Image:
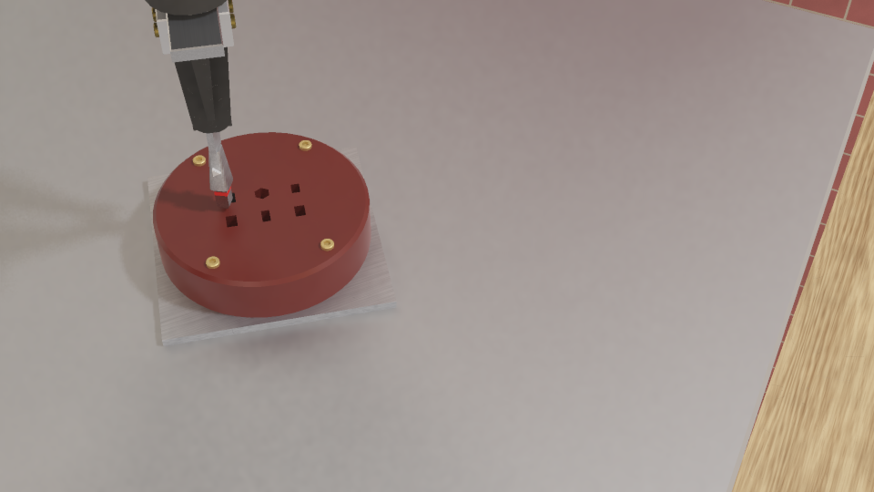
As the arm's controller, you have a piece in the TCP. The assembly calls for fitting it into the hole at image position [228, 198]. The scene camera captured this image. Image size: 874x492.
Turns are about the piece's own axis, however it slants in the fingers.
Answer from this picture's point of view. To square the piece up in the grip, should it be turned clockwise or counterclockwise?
counterclockwise
